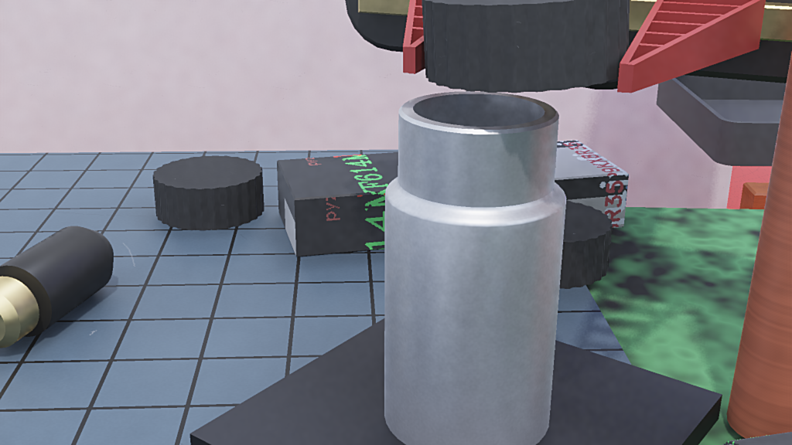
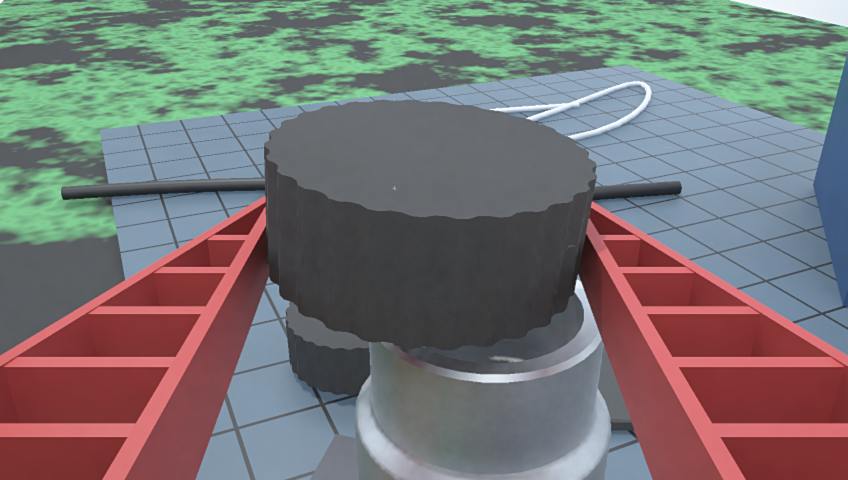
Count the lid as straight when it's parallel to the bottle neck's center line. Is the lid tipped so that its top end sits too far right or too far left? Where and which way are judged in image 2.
right
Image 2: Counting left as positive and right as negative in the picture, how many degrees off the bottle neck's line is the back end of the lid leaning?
-4°
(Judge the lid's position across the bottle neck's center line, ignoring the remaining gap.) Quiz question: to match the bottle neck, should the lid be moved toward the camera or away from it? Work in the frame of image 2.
Away from it
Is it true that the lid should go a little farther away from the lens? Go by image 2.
Yes
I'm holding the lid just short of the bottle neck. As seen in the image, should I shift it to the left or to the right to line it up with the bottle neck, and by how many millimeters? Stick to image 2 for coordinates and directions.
To the right, 9.3 mm
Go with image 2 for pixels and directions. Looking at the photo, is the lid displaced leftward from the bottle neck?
Yes
